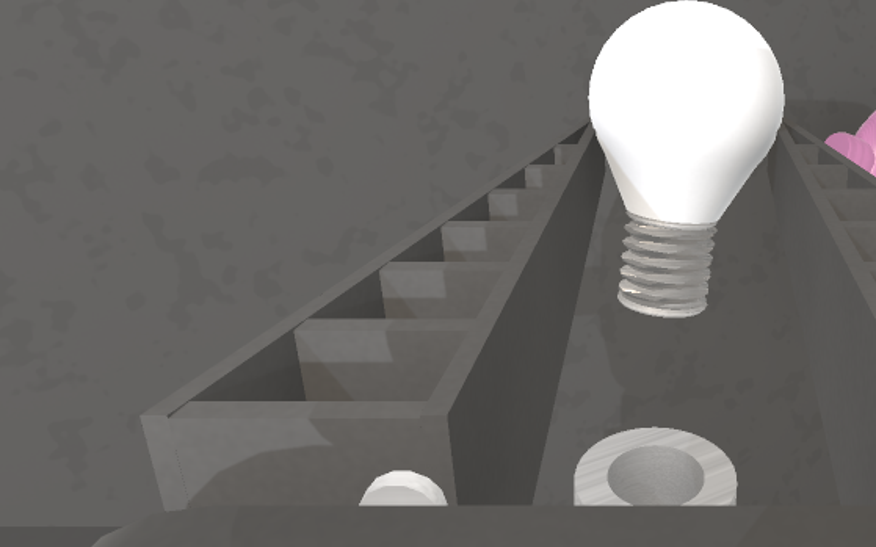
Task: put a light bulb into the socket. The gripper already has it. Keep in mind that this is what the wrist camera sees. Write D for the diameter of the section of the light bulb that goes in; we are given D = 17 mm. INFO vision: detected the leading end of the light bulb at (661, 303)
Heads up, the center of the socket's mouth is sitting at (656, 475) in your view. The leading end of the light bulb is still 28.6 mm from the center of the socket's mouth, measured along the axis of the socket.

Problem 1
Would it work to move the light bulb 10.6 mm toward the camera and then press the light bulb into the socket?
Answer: No. Swing the light bulb's rear end 5 degrees left and 8 degrees toward the camera, pivoting on its leading end. Then make that move, and push it straight in.
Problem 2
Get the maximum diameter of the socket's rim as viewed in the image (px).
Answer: 97 px
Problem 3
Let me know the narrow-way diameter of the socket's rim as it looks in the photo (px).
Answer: 63 px
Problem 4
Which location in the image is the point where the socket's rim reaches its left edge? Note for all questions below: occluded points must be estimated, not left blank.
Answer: (607, 473)
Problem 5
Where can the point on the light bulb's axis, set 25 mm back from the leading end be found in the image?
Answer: (677, 169)
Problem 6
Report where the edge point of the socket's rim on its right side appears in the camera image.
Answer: (704, 476)
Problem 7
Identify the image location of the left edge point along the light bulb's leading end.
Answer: (620, 298)
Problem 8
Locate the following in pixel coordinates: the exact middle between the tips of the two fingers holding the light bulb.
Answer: (686, 143)
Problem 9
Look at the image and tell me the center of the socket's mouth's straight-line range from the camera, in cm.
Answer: 15.3 cm
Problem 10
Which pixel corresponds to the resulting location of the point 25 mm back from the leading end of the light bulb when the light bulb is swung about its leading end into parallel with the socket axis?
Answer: (666, 172)
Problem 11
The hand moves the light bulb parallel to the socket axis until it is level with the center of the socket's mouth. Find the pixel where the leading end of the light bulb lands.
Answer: (656, 439)
